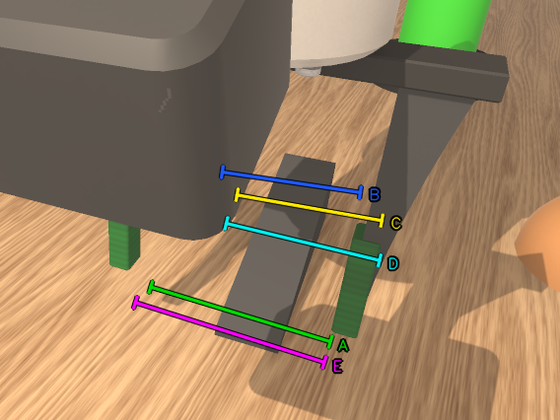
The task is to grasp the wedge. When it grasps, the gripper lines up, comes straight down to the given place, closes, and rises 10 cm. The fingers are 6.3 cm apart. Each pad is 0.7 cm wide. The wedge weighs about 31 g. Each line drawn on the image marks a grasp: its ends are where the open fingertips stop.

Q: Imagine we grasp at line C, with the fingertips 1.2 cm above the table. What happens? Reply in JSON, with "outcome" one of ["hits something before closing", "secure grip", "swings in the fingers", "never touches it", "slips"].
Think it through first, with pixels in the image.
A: Open fingertips: (237, 195) and (381, 220)
Way in: clear.
The fingers overlap it by 1.5 cm from their tips.
Width at the pads: 2.3 cm
Once gripped, the pads press on it about 5° from head-on.
Weight: about 31 g
Center of mass: (287, 232), 2.0 cm horizontally from the middle of where it's gripped
The pads can hold that.
Answer: {"outcome": "secure grip"}
